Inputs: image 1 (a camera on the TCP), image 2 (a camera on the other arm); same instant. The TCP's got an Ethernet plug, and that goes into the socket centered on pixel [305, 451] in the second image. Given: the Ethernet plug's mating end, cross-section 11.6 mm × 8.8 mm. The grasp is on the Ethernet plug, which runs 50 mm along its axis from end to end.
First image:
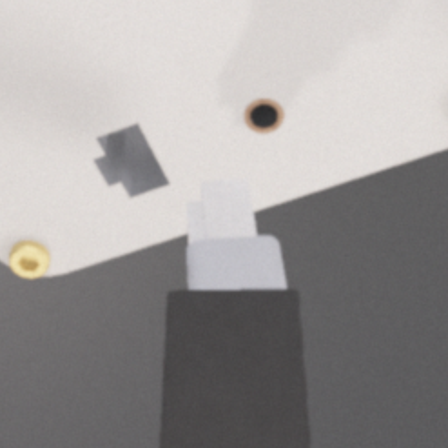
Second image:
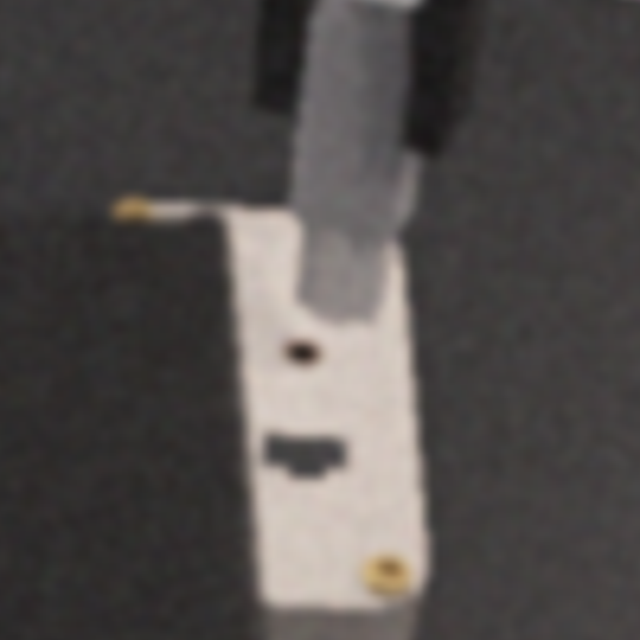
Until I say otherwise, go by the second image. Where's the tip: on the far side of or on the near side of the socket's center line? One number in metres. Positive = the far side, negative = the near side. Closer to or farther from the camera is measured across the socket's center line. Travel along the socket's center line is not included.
0.0141
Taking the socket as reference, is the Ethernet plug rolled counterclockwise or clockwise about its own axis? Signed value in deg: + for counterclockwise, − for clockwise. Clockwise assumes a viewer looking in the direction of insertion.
-21
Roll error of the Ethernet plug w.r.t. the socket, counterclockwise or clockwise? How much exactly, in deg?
clockwise, 21 degrees
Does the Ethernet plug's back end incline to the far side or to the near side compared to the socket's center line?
far side
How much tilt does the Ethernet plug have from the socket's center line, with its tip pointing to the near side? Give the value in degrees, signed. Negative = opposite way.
4
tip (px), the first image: (225, 212)
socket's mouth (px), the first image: (133, 161)
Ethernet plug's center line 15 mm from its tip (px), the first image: (233, 278)
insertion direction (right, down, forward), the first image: [-0.01, -0.71, 0.71]
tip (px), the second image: (339, 304)
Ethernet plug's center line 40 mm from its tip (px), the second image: (371, 52)
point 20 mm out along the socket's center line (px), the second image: (320, 341)
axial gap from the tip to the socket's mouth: 0.0156 m
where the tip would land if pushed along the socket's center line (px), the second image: (328, 389)
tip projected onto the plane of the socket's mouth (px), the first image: (224, 151)
